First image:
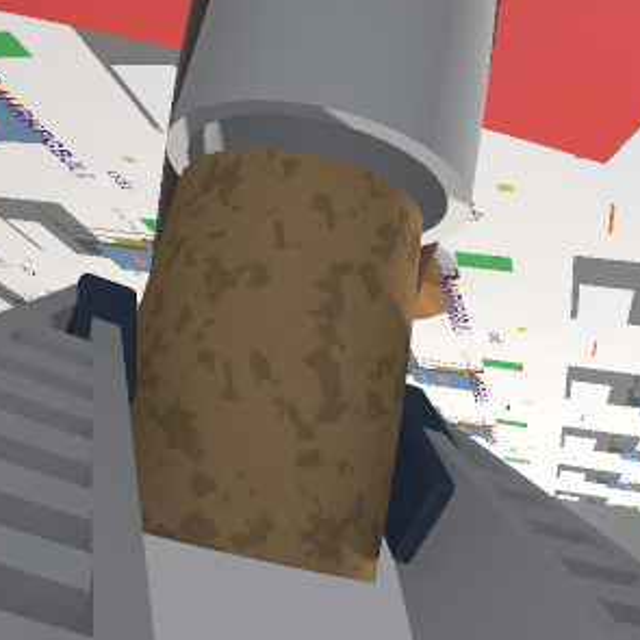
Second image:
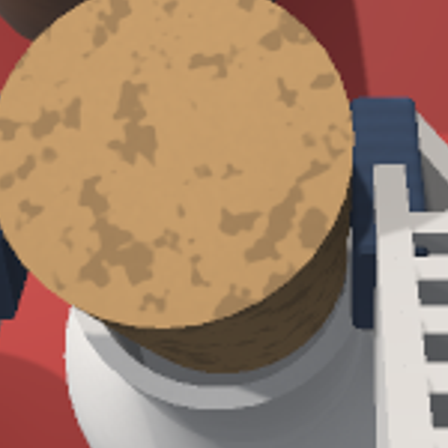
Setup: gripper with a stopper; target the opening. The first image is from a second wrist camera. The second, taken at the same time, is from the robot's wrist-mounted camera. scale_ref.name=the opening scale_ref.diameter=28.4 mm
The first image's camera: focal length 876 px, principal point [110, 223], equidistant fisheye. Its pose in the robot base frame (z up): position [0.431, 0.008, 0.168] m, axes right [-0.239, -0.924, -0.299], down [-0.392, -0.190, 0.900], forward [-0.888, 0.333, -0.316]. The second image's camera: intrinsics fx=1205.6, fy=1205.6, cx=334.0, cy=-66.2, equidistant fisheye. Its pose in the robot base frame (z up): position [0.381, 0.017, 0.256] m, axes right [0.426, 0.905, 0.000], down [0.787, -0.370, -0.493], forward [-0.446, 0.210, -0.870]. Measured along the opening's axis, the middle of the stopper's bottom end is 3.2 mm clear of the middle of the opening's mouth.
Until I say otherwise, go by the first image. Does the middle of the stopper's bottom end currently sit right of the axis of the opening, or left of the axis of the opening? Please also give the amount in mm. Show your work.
Leading end at [299, 207], opening at [315, 184]
Gap along the axis ≈ 3.2 mm
Pushed straight in, it lands at [306, 180]
Its miss has a component of 10.1 px left
Scale that way ≈ 9.43 px/mm
Offset = 10.1 / 9.43 = 1.1 mm
Answer: left, 1.1 mm
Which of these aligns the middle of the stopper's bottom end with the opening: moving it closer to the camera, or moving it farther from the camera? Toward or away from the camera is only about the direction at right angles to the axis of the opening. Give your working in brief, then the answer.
The first image: leading end at [299, 207], opening at [315, 184]
The second image: leading end at [224, 253], opening at [216, 258]
Let g be the gap along the axis, d the offset away from the first image's camera, and s the offset to the right in the first image
s ≈ -1.1 mm
In the first image it looks 2.7 mm out along the axis: 0.91 g + 0.42 d = 2.7
In the second image it looks 0.2 mm out along the axis: 0.26 g + 0.96 d + 0.07 s = 0.2
Solving: g = 3.2 mm, d = -0.6 mm
Answer: farther
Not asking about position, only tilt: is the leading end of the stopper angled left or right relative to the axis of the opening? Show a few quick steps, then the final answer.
Leading end at [299, 207]
30 mm back along its center line: [236, 494]
If it were straight, that would be at [222, 491]
The difference has a component of 14.4 px right
At about 10.48 px/mm, that's 14.4 / 10.48 = 1.4 mm
Its back end leans asin(1.4 / 30) = 3° that way, so its leading end points left
Answer: left
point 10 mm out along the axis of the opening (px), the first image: [294, 271]
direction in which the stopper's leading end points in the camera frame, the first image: [0.25, -0.91, 0.32]
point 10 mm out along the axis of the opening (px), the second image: [207, 234]
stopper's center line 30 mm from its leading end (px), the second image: [177, 165]
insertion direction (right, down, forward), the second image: [0.00, 0.49, 0.87]
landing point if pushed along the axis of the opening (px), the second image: [227, 260]
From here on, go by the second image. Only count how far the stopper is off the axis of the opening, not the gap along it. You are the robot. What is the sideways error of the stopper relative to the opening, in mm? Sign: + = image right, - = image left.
+1.2 mm
